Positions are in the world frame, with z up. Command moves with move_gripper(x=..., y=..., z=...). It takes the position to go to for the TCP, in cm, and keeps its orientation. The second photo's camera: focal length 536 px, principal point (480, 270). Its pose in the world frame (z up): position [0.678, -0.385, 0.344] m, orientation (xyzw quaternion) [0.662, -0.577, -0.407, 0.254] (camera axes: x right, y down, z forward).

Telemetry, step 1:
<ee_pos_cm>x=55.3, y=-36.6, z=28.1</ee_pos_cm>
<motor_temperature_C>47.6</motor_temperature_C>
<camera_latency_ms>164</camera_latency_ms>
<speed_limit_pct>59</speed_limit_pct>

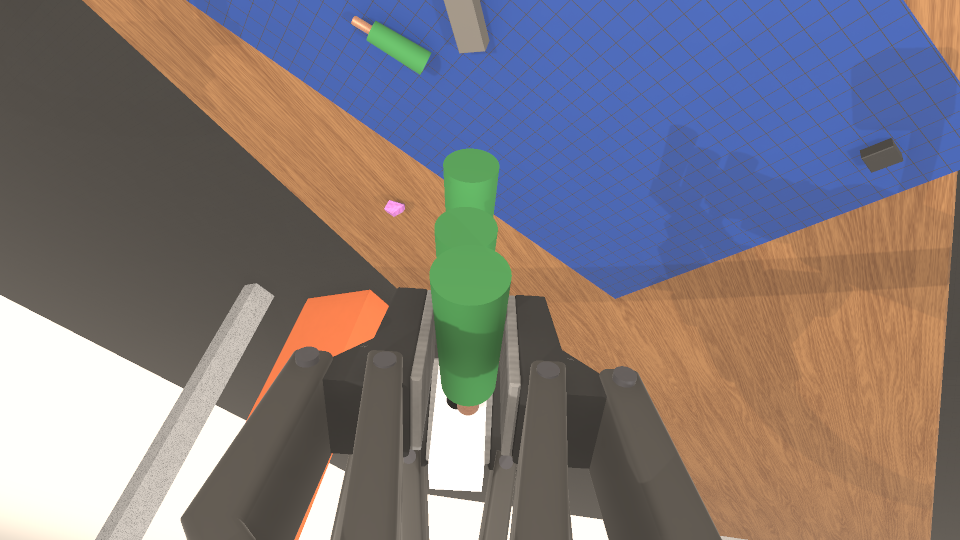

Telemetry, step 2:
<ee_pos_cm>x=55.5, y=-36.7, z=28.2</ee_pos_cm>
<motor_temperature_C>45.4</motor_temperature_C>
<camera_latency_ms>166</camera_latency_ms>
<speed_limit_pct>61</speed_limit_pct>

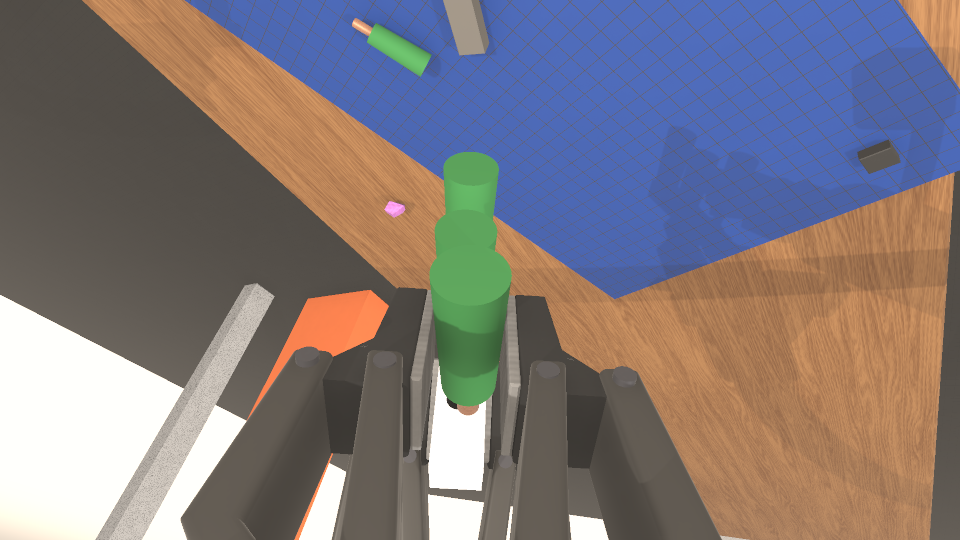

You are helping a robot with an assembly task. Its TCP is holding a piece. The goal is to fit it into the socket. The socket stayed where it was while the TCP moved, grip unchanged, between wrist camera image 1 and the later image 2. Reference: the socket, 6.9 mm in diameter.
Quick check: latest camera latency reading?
166 ms

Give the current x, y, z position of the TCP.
x=55.5, y=-36.7, z=28.2

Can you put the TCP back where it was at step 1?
move_gripper(x=55.3, y=-36.6, z=28.1)

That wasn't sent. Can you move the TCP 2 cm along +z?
move_gripper(x=55.5, y=-36.7, z=30.2)
